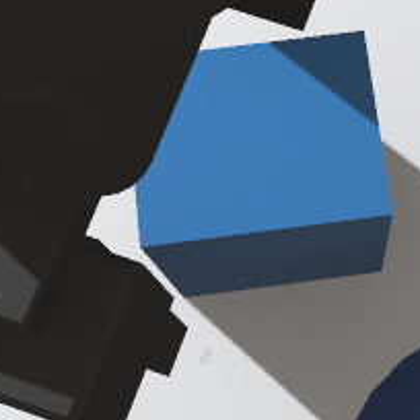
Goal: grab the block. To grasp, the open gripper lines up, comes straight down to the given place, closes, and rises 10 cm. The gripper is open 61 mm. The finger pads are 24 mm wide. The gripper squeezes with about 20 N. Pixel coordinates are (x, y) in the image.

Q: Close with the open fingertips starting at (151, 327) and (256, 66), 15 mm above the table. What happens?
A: It's held firmly, and lifts cleanly.
